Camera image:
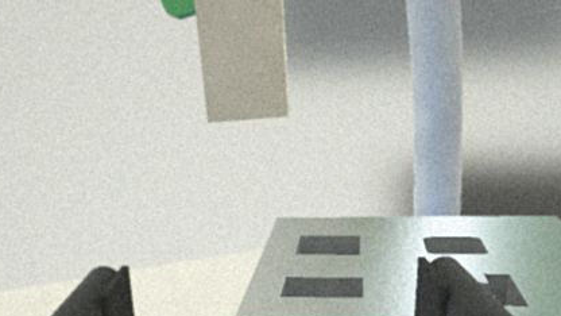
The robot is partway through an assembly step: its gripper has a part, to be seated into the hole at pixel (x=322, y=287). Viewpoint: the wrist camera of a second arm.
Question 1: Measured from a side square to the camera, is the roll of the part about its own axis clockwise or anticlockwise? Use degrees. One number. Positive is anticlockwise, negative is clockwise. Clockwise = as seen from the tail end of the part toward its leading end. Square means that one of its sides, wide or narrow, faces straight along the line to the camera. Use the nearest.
-5
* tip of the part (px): (249, 116)
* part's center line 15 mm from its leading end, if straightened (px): (246, 45)
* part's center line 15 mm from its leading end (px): (243, 45)

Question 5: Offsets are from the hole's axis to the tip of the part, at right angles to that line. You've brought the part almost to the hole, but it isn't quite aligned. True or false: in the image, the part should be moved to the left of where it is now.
False

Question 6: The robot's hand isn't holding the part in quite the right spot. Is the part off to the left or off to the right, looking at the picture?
It's off to the left.
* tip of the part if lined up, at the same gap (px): (323, 114)

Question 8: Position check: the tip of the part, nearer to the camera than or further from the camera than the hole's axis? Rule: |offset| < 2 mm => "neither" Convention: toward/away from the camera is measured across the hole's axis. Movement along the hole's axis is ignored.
neither
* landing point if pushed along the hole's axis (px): (257, 287)
